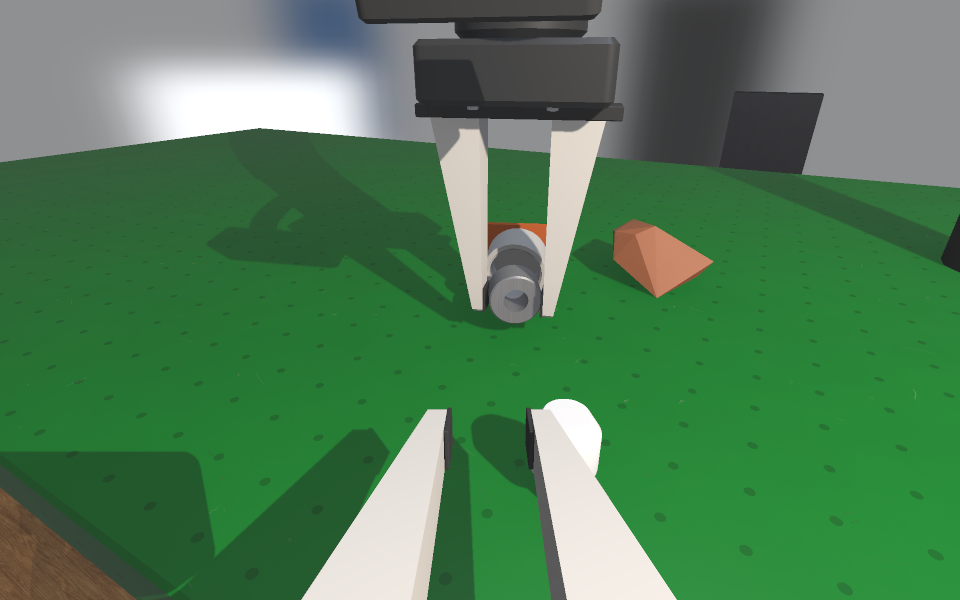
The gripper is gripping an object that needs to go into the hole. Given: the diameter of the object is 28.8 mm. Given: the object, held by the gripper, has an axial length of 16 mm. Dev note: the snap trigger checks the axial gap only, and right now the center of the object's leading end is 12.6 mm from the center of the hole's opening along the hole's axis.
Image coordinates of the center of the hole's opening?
[514, 274]
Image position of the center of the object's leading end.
[513, 288]
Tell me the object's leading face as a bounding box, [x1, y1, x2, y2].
[488, 264, 538, 310]
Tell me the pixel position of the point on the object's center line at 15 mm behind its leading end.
[515, 300]
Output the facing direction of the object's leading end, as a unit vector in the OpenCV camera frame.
[-0.04, -0.45, 0.89]
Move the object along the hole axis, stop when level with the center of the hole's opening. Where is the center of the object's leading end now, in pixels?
[514, 279]
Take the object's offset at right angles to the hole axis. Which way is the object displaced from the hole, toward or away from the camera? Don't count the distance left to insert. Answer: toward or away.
away
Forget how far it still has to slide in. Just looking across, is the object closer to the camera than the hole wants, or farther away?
farther away
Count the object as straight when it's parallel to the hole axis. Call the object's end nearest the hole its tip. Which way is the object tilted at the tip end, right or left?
Left
